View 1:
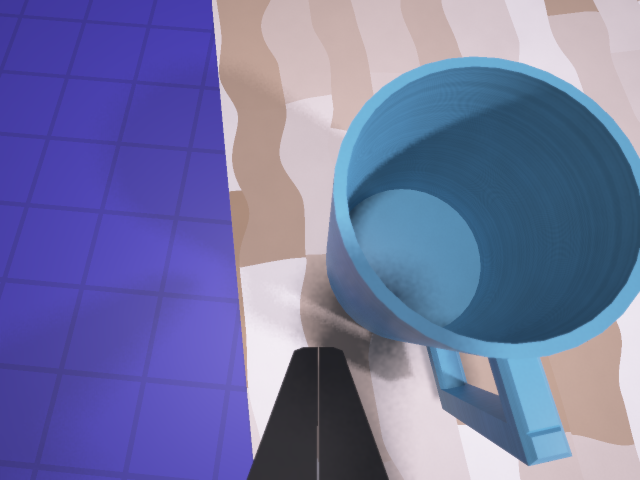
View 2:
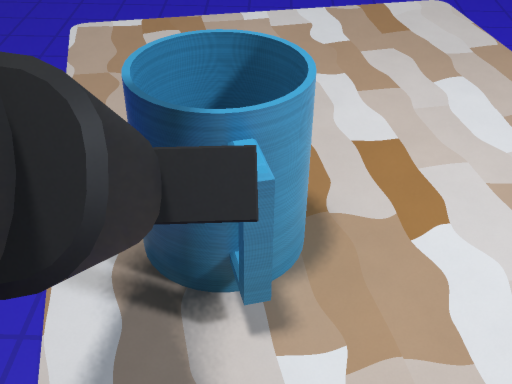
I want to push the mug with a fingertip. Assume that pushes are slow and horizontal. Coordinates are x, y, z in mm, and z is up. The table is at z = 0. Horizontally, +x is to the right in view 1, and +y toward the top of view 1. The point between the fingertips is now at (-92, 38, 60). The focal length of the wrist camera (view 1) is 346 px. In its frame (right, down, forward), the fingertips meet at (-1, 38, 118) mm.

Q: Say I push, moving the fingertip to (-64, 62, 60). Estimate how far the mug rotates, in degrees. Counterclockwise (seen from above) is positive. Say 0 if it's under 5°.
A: 0

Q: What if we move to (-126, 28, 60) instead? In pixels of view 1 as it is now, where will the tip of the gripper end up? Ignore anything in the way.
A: (218, 381)

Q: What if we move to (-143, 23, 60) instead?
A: (164, 397)

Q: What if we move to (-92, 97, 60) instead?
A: (318, 188)

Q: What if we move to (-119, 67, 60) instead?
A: (245, 266)

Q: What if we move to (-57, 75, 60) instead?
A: (414, 244)

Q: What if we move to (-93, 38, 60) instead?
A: (316, 350)
